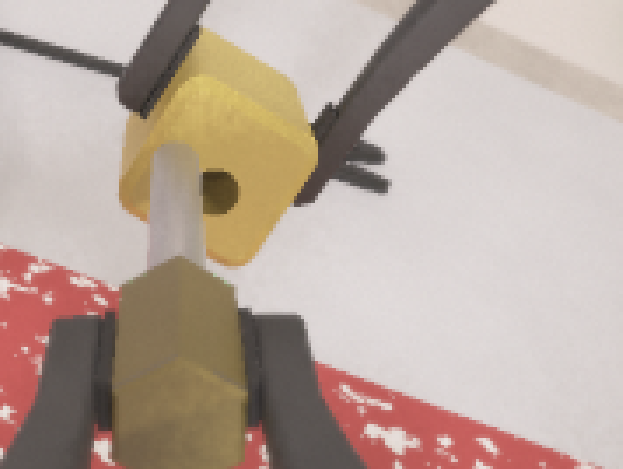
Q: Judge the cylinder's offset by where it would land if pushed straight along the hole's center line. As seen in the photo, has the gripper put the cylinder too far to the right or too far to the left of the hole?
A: It has put it too far to the left.
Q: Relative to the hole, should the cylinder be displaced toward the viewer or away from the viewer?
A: Away from the viewer
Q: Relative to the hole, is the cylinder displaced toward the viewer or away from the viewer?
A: Toward the viewer
